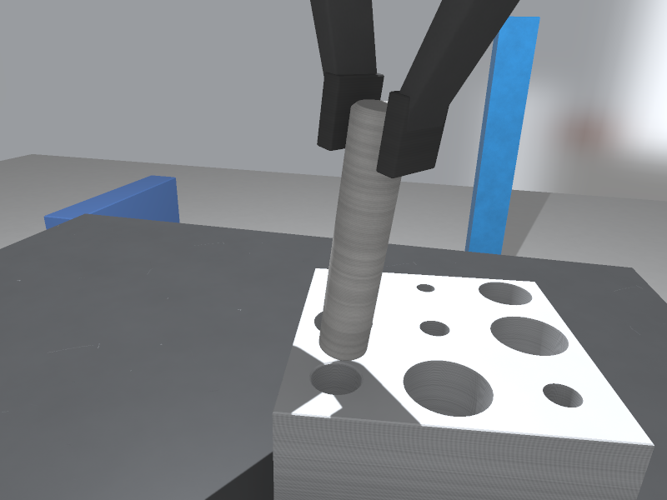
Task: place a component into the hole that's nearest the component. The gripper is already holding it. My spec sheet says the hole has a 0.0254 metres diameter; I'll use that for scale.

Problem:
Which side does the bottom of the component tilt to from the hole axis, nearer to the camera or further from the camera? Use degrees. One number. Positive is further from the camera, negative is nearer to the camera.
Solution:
+7
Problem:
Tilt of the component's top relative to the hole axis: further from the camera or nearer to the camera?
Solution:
nearer
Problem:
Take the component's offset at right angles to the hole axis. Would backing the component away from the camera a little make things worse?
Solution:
Yes
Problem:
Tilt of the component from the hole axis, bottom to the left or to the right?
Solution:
left
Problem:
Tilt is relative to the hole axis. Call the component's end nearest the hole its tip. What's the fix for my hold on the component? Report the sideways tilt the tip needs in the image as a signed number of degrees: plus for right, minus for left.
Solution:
6°
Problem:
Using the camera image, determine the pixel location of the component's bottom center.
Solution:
(342, 346)
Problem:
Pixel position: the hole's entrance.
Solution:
(336, 377)
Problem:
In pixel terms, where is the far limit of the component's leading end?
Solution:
(343, 333)
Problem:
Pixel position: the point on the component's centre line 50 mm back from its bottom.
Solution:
(356, 261)
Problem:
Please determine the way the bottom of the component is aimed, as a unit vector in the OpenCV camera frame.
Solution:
[-0.12, 0.88, 0.47]
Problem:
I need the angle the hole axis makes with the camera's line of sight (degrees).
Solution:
53°
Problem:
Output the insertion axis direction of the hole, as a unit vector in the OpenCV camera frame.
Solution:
[-0.03, 0.94, 0.35]
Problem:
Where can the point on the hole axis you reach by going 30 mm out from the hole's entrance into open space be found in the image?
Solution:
(338, 324)
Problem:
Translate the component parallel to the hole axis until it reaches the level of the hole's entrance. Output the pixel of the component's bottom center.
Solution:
(341, 369)
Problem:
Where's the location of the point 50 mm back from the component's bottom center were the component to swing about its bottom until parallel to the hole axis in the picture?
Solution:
(346, 254)
